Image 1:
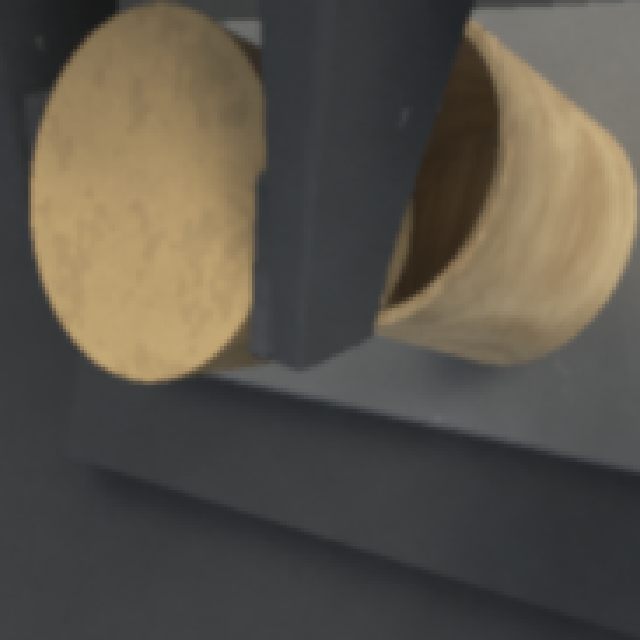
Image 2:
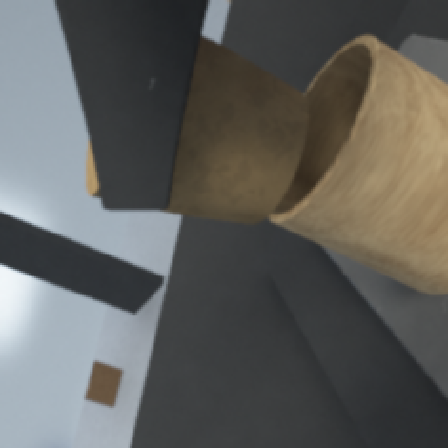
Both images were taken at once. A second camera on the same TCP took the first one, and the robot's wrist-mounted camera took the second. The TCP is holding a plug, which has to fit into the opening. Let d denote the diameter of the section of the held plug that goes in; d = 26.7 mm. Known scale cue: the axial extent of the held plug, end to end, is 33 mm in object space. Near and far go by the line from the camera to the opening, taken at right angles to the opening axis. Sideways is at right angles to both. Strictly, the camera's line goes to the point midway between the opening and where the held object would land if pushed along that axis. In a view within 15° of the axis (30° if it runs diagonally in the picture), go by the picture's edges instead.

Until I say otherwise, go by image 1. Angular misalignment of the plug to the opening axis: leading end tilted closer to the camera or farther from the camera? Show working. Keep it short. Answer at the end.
Leading end at (317, 236)
30 mm back along its center line: (162, 210)
If it were straight, that would be at (136, 168)
The difference has a component of 33.8 px closer to the camera
At about 7.85 px/mm, that's 33.8 / 7.85 = 4.3 mm
Its back end leans asin(4.3 / 30) = 8° that way, so its leading end points farther from the camera
Answer: farther
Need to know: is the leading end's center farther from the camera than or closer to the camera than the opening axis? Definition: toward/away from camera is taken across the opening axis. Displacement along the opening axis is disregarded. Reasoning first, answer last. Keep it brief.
Image 1: leading end at (317, 236), opening at (381, 175)
Image 2: leading end at (269, 160), opening at (311, 135)
Let g be the gap along the axis, d the offset away from image 1's camera, and s the offset downward in image 1
s ≈ 7.7 mm
In image 1 it looks 4.0 mm out along the axis: 0.57 g + 0.82 d - 0.04 s = 4.0
In image 2 it looks 4.8 mm out along the axis: 0.93 g + 0.36 d + 0.1 s = 4.8
Solving: g = 3.1 mm, d = 3.1 mm
Answer: farther
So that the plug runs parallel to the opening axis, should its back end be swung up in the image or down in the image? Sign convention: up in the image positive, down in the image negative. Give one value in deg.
4
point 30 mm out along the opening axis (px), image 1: (209, 88)
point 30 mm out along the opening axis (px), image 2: (159, 52)
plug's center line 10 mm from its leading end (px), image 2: (223, 145)
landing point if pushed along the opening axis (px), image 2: (283, 167)
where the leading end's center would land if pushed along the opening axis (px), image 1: (332, 242)
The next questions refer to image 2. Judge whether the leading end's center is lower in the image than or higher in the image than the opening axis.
lower
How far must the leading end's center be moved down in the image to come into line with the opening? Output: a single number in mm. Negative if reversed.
-6.5
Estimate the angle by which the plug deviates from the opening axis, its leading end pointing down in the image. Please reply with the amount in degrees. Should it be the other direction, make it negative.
-6
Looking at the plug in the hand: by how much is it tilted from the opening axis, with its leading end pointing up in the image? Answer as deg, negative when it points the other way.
6
